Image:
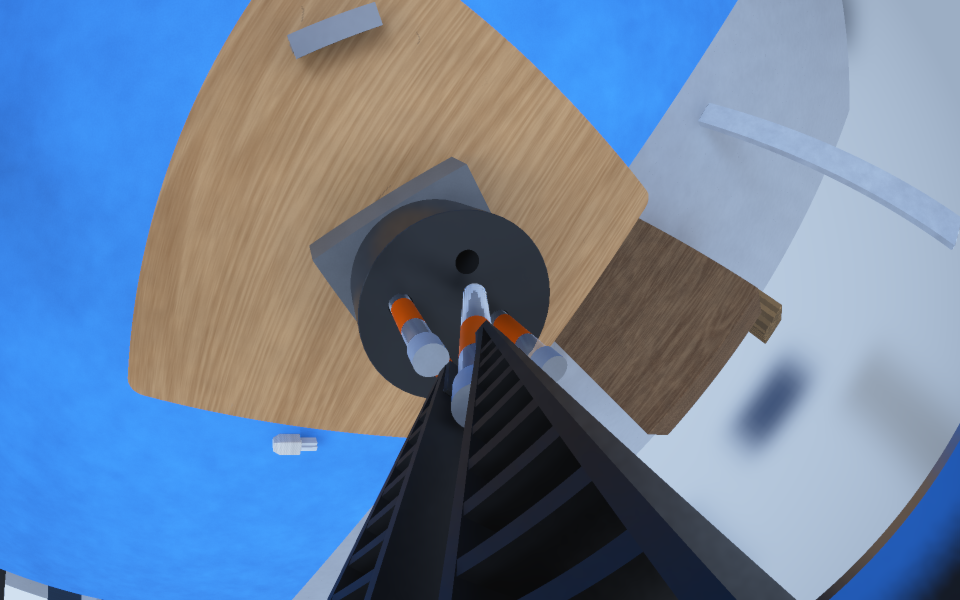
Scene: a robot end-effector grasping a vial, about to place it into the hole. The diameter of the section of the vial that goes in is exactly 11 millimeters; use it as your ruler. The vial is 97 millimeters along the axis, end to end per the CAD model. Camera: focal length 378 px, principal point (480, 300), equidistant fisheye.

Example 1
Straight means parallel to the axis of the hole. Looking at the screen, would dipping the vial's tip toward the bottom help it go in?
No

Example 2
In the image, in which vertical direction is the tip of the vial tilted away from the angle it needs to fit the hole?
Down

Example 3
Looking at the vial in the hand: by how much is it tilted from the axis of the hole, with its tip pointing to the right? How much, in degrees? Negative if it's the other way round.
20

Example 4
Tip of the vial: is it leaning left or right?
Right.

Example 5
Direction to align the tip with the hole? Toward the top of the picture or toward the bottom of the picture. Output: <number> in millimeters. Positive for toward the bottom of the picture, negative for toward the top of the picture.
-13

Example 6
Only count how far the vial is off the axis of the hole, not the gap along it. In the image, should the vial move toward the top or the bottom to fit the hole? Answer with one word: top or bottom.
top
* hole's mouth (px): (467, 262)
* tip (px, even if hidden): (474, 294)
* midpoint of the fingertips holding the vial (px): (470, 352)
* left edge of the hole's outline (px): (455, 263)
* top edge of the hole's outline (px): (467, 249)
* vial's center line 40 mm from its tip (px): (476, 322)
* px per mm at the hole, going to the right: 2.0
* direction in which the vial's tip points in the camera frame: [-0.03, -0.27, 0.96]
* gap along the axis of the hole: 10 mm
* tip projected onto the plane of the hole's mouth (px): (466, 287)
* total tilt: 21°
